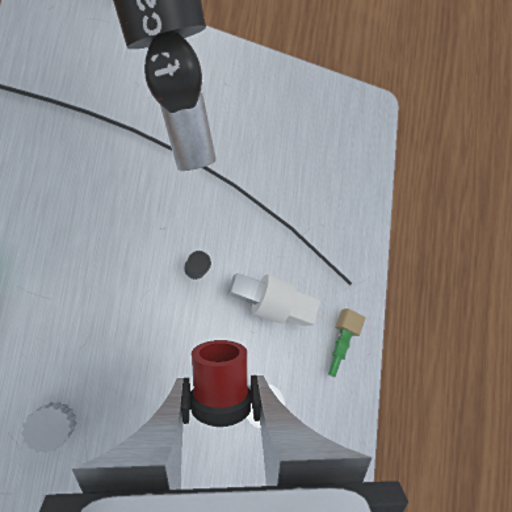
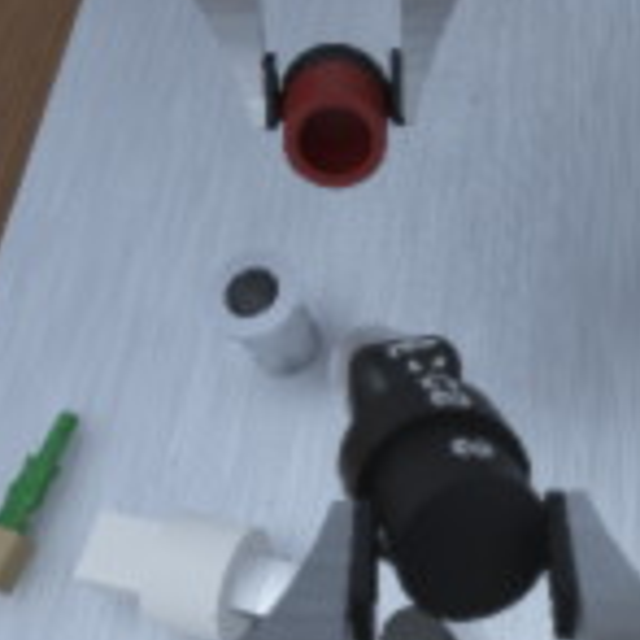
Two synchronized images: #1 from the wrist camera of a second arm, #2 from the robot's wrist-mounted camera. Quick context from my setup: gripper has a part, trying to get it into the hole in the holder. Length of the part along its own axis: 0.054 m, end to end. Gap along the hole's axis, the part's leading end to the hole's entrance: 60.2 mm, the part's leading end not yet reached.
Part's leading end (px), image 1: (197, 165)
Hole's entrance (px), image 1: (219, 352)
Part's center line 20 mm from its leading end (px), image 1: (179, 89)
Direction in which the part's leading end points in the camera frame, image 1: [0.21, 0.82, 0.54]
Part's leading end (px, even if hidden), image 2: (370, 361)
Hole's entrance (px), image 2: (335, 141)
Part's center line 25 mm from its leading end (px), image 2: (411, 434)
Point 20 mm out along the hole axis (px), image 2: (334, 188)
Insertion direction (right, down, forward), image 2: [-0.09, -0.51, 0.85]
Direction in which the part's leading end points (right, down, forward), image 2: [-0.28, -0.31, 0.91]
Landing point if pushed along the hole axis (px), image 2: (364, 184)
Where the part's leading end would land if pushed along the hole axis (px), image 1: (205, 341)

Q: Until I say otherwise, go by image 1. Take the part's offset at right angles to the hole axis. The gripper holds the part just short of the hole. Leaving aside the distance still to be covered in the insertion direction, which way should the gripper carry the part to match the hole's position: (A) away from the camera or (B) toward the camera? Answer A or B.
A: B

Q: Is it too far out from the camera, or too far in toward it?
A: Too far out from the camera, 9.2 mm.

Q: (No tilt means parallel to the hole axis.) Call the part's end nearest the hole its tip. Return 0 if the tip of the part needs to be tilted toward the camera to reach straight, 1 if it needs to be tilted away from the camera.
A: 0

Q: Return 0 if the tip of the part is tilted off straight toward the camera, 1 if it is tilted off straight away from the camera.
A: 1

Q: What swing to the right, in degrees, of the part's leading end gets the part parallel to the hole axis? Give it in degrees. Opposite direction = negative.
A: -11

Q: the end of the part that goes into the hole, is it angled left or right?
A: right

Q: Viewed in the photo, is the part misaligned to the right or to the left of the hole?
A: Left

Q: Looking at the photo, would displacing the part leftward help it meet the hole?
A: No

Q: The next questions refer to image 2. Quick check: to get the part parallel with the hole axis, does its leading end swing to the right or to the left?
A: Right

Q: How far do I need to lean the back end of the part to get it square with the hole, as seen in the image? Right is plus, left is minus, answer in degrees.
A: -11°
